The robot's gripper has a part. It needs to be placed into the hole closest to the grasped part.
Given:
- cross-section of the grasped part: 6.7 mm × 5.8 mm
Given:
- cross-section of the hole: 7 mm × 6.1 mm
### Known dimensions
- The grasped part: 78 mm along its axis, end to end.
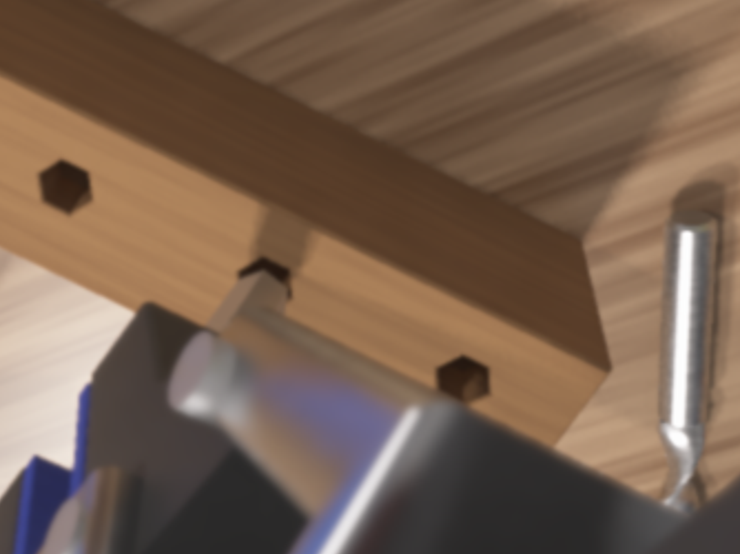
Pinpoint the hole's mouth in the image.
(265, 284)

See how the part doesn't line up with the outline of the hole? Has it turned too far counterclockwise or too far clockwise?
clockwise

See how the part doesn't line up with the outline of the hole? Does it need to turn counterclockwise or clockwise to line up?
counterclockwise

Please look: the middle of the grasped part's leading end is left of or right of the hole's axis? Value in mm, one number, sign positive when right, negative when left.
0.0

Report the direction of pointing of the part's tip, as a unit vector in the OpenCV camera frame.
[0.29, -0.31, 0.91]

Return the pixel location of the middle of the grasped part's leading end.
(261, 297)

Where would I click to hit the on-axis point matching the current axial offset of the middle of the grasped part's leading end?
(261, 297)

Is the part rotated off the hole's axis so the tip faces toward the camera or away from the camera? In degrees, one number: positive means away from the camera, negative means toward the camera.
+6.1

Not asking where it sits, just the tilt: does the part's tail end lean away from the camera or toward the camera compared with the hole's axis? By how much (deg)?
Toward, 6.1°

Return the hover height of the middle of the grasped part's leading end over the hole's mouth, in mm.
3.2 mm

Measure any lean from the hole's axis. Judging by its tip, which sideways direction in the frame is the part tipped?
Right

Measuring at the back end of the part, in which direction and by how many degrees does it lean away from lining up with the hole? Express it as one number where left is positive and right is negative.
+6.9°

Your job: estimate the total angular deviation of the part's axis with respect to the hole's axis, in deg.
9.2°
